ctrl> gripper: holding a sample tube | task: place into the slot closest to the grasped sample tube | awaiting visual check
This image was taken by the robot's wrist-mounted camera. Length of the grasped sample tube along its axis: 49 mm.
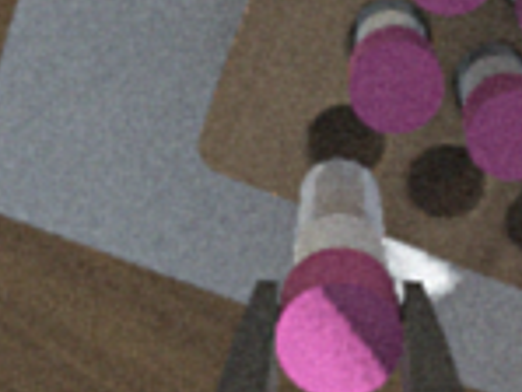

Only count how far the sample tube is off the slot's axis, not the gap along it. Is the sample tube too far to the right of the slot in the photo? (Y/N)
N
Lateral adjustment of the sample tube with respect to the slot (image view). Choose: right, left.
Right
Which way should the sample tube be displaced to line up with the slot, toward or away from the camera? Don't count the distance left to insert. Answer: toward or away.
away
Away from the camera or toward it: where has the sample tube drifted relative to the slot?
Toward it
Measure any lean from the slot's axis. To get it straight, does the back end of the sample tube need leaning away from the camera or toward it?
Away from the camera
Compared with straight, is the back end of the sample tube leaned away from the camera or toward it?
Toward the camera
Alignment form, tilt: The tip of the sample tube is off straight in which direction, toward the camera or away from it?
The tip is off straight by 2.2° away from the camera.
